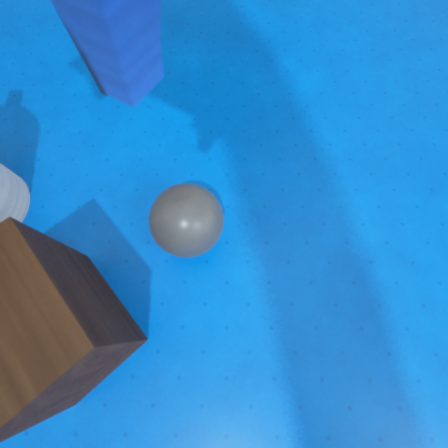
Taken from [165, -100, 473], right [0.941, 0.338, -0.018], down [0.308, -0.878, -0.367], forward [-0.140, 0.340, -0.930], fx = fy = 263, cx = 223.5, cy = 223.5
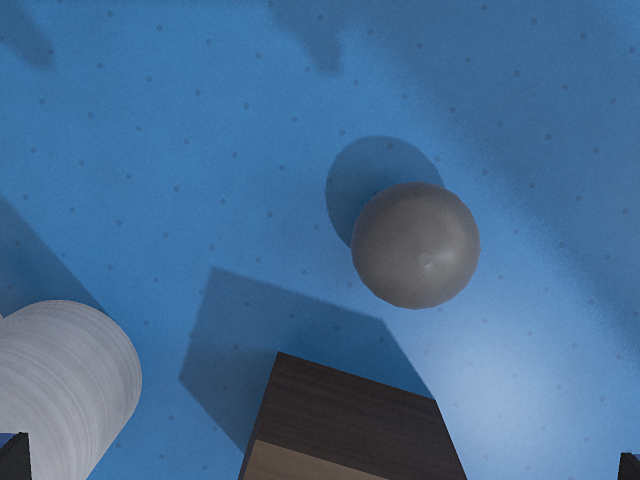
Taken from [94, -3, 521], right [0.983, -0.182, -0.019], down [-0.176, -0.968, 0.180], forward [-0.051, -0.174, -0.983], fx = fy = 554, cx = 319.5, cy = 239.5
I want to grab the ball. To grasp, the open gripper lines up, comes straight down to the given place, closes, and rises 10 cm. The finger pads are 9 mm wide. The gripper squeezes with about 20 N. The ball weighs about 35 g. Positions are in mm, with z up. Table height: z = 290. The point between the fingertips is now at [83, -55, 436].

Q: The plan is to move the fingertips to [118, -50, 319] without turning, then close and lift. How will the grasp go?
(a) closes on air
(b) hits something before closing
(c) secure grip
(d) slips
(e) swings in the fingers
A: c

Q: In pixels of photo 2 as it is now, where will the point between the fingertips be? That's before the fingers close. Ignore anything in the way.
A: [418, 253]

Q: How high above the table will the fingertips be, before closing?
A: 29 mm

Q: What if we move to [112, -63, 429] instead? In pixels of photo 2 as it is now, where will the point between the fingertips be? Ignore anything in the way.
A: [488, 453]
